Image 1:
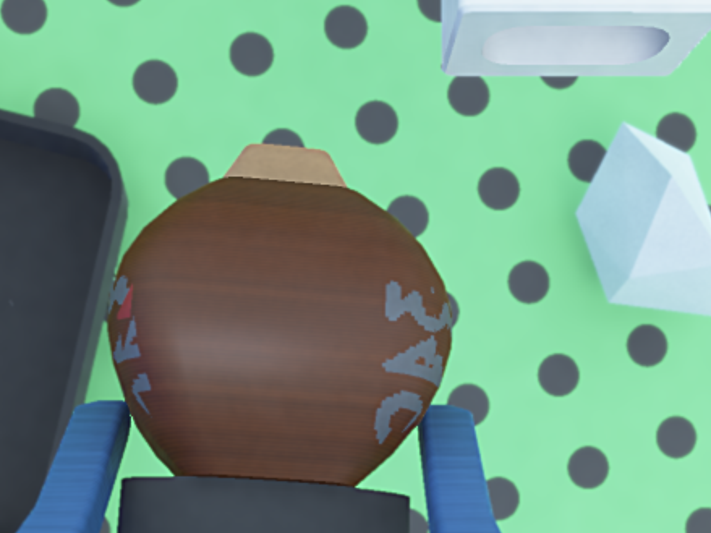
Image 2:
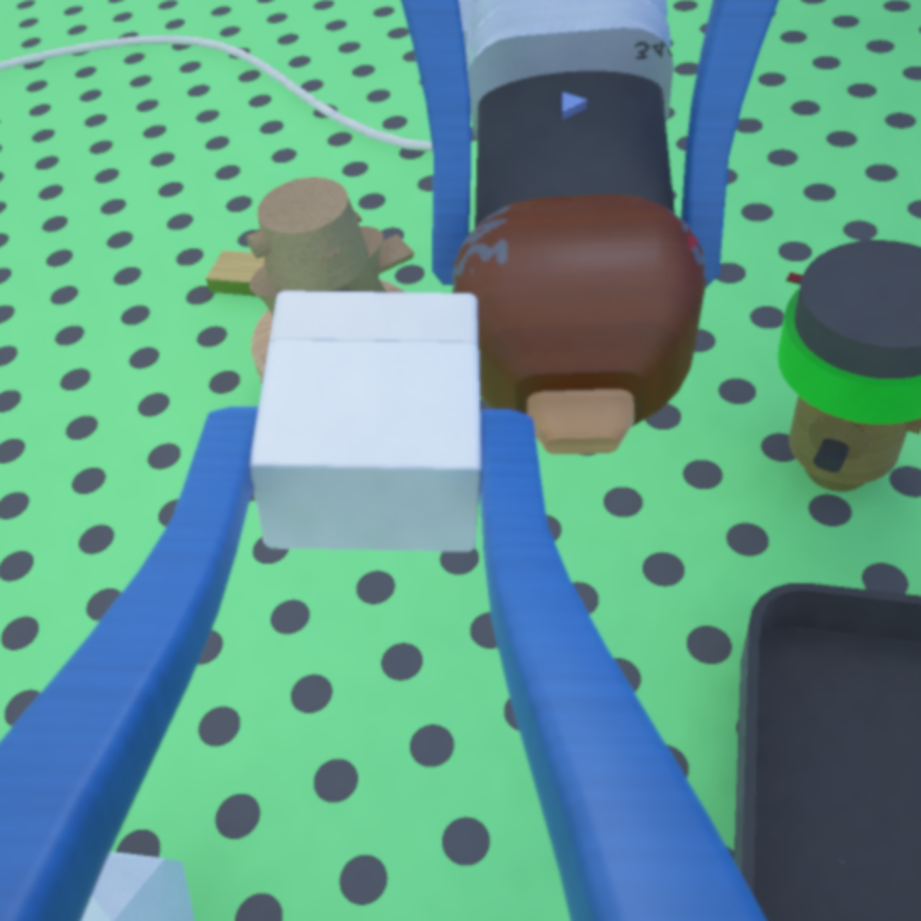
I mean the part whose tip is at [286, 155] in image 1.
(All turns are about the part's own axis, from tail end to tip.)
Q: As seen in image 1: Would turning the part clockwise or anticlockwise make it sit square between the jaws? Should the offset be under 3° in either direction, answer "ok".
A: anticlockwise
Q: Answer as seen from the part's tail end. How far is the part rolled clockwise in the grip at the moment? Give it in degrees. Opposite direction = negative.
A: 7.3
